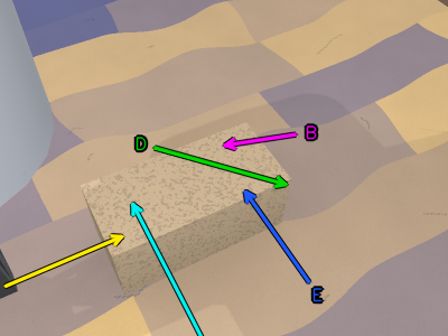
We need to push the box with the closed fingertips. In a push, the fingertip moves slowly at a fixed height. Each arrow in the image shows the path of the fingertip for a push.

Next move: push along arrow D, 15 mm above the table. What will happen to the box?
It slides, and turns clockwise by about 35° (seen from above).
